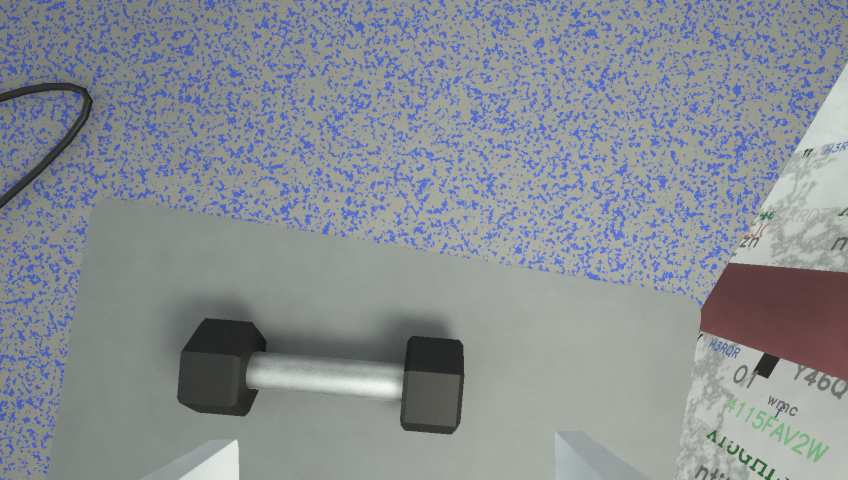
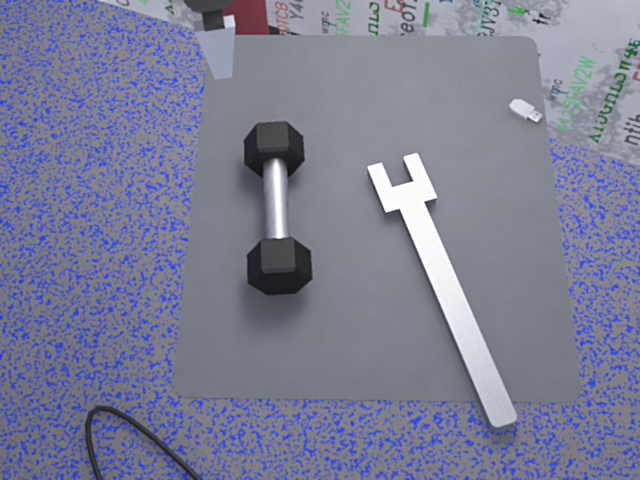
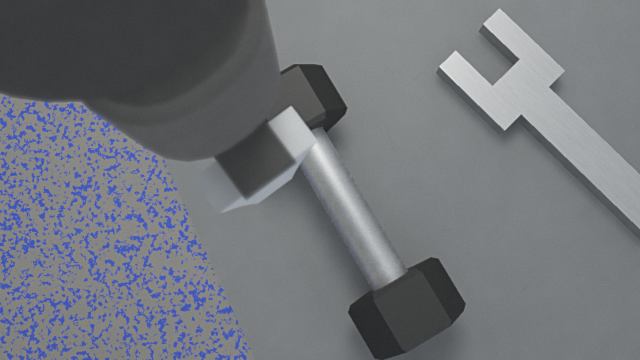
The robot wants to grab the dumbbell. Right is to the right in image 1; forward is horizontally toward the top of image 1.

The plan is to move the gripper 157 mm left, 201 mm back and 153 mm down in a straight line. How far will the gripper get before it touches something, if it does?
All the way
